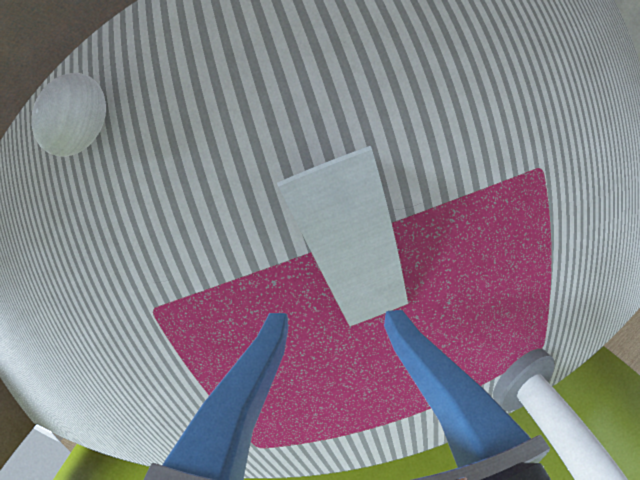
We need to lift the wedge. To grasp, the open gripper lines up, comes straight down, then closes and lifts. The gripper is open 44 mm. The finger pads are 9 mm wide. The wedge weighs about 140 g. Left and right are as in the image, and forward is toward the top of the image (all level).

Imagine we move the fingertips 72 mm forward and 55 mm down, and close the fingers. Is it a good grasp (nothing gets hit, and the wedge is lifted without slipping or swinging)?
No

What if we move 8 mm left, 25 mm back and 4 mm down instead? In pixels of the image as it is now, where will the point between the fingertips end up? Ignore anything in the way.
(318, 357)

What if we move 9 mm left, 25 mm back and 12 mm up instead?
(317, 380)

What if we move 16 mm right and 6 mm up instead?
(374, 328)

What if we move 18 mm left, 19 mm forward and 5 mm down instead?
(296, 278)
